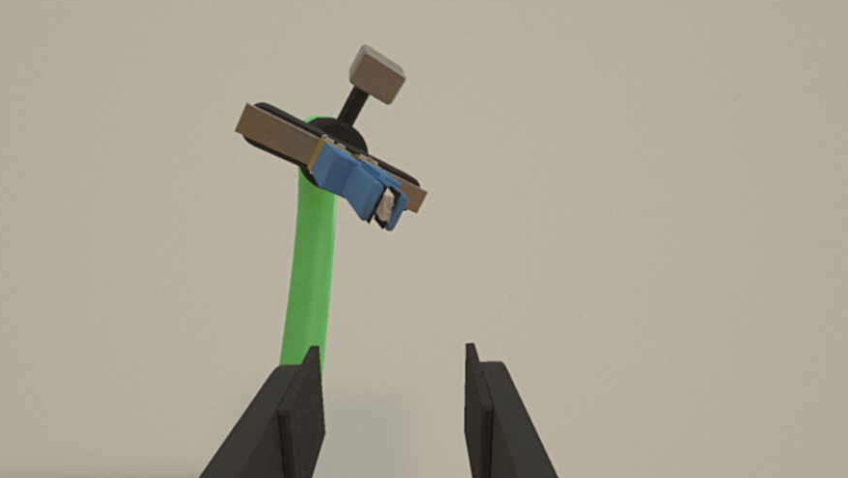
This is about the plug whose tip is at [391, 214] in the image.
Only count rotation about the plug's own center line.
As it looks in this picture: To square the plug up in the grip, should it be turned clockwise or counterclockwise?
Clockwise
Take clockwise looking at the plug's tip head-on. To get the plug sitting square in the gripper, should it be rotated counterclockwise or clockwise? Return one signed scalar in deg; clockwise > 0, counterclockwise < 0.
16.6
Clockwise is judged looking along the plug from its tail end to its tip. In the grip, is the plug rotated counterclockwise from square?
No
